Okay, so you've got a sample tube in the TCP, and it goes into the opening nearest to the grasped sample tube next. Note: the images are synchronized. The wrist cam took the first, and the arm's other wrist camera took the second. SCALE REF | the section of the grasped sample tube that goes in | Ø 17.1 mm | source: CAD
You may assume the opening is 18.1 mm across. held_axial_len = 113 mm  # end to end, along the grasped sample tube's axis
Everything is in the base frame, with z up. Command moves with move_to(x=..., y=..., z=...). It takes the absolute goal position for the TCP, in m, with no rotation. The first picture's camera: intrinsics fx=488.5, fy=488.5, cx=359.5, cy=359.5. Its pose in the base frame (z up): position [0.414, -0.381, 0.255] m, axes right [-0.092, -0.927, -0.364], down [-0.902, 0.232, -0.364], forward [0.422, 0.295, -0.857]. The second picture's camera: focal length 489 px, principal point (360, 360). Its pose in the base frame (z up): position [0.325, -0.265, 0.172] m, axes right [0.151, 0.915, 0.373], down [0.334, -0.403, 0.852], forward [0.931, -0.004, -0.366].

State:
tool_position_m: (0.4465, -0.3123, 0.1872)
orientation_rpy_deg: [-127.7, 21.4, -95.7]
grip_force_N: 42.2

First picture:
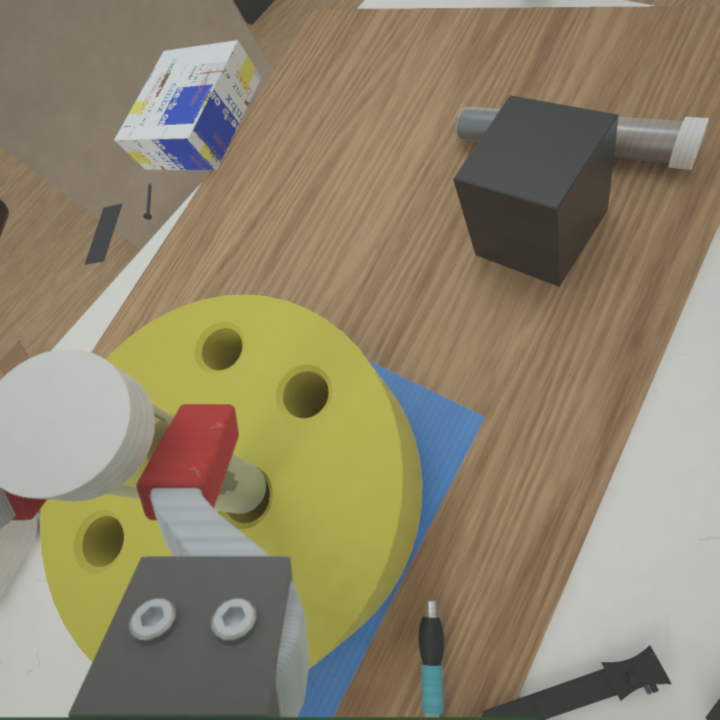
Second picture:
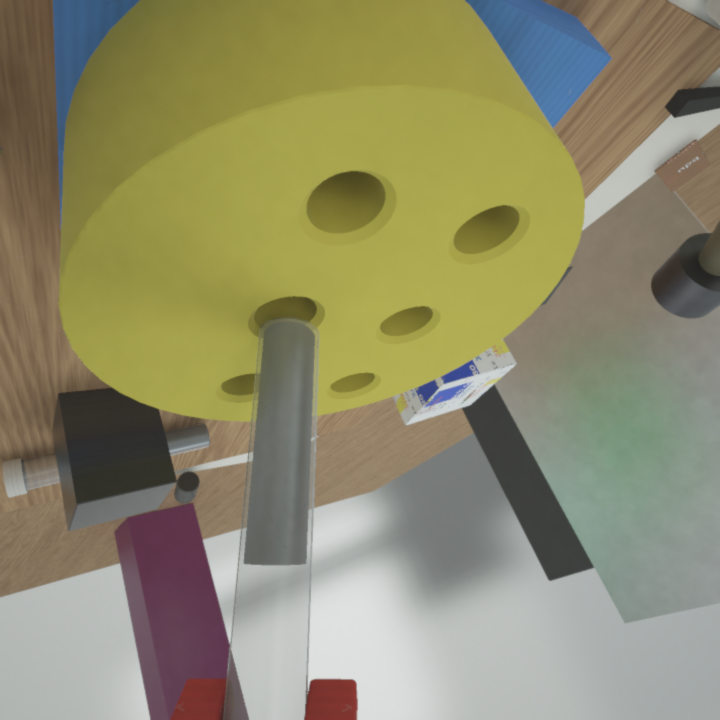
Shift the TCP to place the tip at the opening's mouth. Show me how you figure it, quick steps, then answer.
Now at (0.4465, -0.3123, 0.1872)
Move by (-0.0025, 0.0007, -0.0022)
x: 0.4465 - 0.0025 = 0.4440
y: -0.3123 + 0.0007 = -0.3116
z: 0.1872 - 0.0022 = 0.1850
Answer: move_to(x=0.4440, y=-0.3116, z=0.1850)
